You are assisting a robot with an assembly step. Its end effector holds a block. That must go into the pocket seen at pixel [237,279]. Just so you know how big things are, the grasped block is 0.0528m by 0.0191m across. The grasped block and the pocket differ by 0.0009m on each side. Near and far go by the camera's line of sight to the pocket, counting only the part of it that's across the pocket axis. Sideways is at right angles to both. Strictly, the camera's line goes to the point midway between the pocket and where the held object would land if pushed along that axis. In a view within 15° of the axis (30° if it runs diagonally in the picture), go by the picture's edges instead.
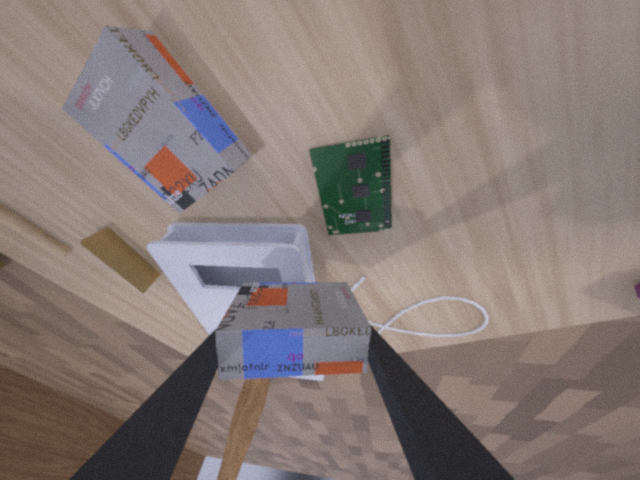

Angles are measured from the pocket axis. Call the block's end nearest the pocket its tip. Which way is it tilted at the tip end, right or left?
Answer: left

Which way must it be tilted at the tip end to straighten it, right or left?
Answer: right

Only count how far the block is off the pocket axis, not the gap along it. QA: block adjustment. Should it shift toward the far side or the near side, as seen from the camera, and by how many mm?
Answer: Far side, 16.8 mm

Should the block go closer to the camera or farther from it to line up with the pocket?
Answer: Farther

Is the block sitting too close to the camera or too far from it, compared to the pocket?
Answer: Too close

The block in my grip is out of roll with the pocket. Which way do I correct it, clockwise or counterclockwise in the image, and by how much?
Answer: Counterclockwise, by 6°.

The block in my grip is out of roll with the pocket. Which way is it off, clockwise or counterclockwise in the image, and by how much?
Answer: Clockwise, by 6°.

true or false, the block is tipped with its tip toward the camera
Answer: false

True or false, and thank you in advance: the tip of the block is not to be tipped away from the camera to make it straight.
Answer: True

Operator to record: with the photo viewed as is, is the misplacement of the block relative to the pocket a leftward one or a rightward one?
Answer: Rightward
